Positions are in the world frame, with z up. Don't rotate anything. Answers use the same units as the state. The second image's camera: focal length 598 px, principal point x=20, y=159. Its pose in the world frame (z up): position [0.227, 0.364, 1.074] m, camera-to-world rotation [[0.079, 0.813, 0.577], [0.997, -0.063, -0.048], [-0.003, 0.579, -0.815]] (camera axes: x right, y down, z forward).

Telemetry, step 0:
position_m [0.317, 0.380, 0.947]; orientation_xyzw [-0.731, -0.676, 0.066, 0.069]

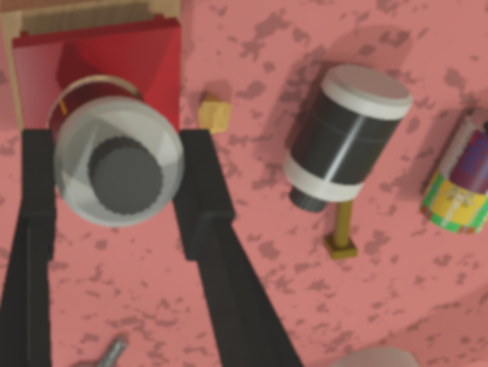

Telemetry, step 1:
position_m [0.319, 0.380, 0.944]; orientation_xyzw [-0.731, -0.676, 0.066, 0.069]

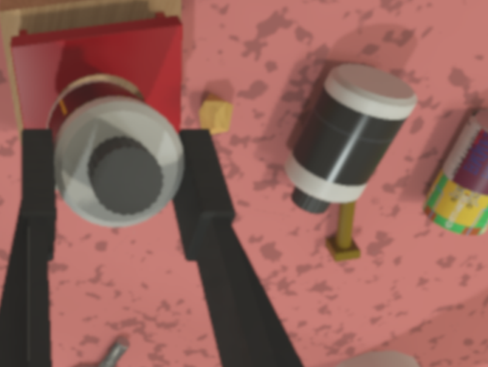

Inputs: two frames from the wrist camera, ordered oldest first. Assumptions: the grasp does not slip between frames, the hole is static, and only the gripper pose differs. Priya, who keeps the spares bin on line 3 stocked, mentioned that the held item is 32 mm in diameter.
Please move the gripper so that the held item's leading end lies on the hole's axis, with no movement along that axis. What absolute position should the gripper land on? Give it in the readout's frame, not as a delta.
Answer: [0.323, 0.382, 0.944]
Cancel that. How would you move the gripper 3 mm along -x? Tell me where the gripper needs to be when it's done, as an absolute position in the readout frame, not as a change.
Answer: [0.316, 0.380, 0.944]
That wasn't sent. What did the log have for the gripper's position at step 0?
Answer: [0.317, 0.380, 0.947]
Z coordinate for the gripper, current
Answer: 0.944
